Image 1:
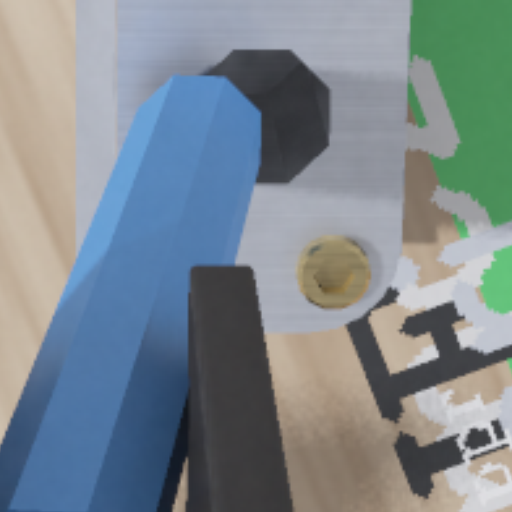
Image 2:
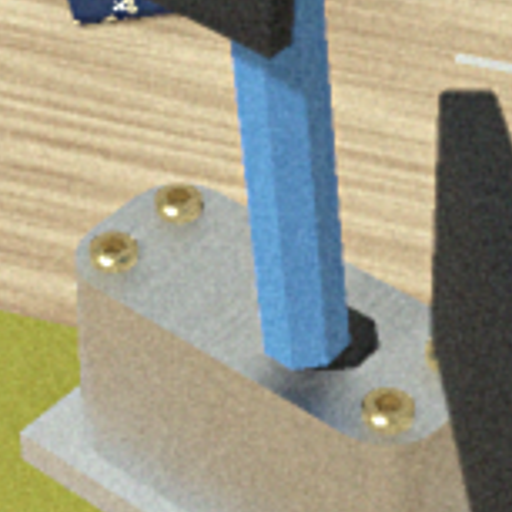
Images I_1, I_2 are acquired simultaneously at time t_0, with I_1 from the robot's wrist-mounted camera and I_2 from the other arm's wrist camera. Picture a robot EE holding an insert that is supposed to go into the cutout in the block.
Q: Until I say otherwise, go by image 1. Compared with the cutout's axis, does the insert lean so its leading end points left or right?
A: right
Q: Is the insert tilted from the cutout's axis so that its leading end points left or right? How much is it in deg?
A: right, 7.6°
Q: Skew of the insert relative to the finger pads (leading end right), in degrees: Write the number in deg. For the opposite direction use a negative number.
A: 7.7
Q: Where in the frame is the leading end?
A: (199, 135)
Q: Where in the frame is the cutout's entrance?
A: (260, 117)
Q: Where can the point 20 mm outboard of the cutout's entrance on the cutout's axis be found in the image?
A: (276, 196)
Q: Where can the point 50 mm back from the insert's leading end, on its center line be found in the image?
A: (121, 373)
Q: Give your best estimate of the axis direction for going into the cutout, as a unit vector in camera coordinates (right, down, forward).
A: [0.00, -0.33, 0.95]
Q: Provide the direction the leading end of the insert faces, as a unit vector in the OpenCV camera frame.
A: [0.13, -0.33, 0.94]
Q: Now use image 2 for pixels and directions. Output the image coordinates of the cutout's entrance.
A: (329, 336)
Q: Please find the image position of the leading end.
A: (305, 334)
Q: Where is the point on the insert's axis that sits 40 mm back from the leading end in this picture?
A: (281, 76)
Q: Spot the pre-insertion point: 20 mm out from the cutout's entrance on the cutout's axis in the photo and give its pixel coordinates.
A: (334, 202)
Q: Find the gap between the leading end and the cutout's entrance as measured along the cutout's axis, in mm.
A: 4.0 mm
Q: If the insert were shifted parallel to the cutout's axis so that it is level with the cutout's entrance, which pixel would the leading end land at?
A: (304, 360)
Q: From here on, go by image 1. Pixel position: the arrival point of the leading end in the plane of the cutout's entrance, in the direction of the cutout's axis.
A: (197, 120)
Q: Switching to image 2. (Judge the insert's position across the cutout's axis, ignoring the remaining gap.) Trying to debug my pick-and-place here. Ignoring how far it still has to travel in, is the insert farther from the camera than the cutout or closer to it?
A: Closer
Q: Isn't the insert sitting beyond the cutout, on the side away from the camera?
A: No
